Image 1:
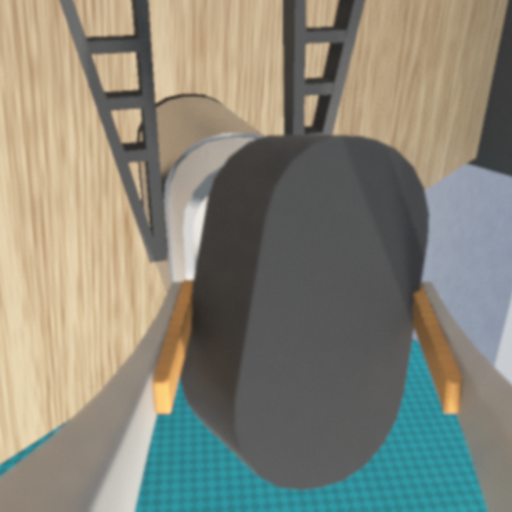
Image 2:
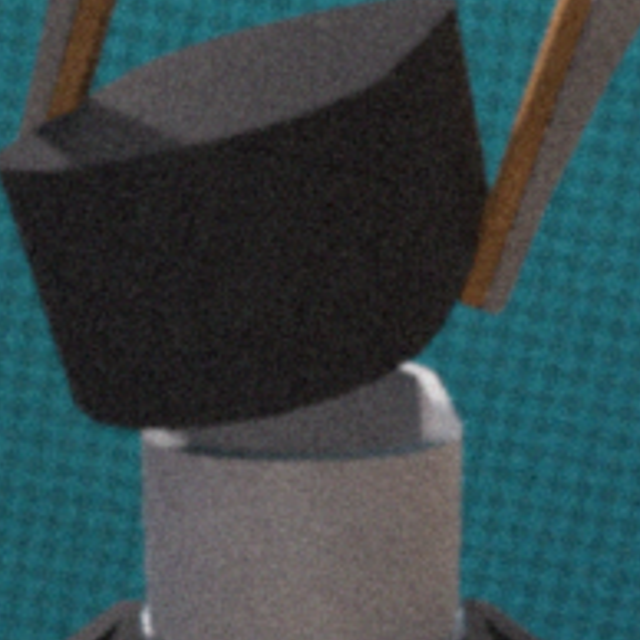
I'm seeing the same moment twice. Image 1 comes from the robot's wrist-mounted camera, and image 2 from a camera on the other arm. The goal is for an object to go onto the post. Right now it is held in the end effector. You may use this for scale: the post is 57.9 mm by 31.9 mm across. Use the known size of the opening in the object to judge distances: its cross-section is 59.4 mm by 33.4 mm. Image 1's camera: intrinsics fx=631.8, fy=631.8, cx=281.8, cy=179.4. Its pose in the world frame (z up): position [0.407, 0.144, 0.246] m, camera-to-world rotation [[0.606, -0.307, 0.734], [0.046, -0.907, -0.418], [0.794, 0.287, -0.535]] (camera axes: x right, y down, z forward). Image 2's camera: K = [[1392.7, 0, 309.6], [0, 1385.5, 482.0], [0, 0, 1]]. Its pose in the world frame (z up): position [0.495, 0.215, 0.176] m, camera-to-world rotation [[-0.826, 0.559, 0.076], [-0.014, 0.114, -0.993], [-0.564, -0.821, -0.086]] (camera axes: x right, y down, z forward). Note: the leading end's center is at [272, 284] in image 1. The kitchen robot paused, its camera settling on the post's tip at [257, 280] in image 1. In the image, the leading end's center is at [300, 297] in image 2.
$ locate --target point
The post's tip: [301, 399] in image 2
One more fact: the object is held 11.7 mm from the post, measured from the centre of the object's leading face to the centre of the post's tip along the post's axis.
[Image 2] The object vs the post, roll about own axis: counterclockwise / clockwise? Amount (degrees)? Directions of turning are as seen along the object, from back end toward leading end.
clockwise, 18°
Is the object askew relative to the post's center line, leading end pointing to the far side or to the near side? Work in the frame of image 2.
far side
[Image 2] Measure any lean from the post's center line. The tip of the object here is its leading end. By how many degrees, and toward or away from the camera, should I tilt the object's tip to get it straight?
11 degrees, toward the camera.
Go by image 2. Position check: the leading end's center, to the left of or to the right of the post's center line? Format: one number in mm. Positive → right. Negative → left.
-0.1
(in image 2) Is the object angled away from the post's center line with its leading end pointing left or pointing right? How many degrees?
right, 13°
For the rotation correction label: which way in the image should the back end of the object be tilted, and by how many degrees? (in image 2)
Right, 13°
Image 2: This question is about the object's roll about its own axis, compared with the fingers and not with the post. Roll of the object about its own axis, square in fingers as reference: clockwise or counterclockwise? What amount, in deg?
clockwise, 11°
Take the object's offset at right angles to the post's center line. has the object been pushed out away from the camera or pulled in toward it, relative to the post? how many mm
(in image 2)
pulled in toward the camera, 4.5 mm
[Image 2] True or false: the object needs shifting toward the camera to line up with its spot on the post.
False
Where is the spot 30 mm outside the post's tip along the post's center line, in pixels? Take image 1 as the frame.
[302, 349]
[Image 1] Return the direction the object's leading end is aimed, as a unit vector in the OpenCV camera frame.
[-0.52, -0.06, 0.85]
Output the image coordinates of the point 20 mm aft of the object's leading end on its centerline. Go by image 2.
[252, 108]
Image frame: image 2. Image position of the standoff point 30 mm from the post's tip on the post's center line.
[300, 117]
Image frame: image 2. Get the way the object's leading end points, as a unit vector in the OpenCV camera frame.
[0.23, 0.88, 0.42]
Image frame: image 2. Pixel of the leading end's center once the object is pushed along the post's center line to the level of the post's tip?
[300, 407]
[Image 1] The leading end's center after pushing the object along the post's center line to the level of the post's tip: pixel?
[257, 262]
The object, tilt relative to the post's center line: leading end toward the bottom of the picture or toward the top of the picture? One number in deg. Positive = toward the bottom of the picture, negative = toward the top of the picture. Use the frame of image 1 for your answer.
11
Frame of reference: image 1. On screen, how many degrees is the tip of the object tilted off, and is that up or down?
11°, down
